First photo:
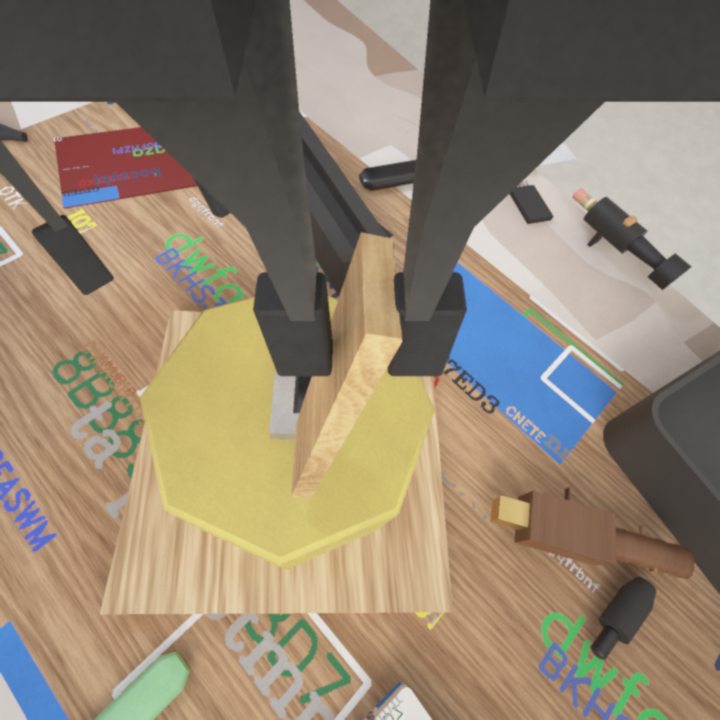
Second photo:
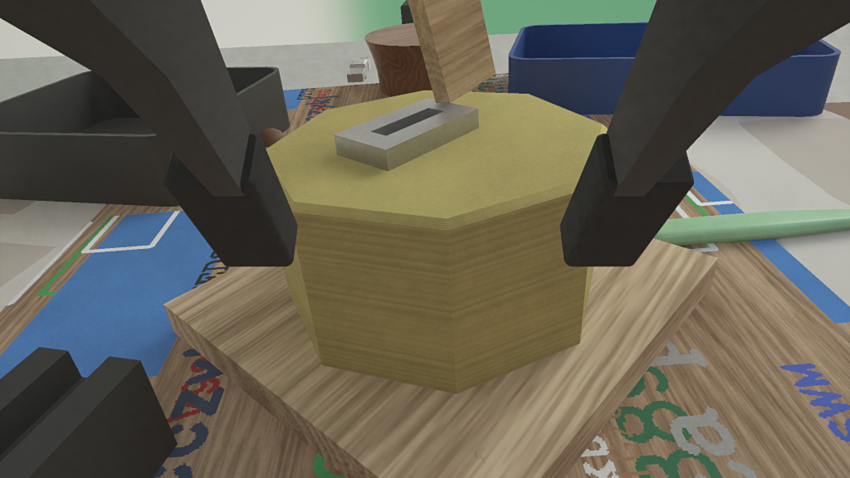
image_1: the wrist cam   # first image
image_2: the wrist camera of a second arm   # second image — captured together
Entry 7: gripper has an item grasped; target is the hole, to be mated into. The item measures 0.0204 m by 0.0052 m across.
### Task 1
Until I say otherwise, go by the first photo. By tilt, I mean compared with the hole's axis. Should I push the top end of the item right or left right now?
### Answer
Left

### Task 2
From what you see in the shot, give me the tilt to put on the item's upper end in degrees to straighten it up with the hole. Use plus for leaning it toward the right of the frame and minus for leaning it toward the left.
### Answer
-9°

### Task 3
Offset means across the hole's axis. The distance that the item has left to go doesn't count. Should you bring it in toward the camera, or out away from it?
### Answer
Out away from it

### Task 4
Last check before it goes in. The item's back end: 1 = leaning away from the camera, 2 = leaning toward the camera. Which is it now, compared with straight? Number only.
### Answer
1

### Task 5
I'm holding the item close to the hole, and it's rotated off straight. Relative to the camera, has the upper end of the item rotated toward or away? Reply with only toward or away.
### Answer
away

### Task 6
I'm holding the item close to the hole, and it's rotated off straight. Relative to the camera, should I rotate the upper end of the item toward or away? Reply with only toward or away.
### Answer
toward
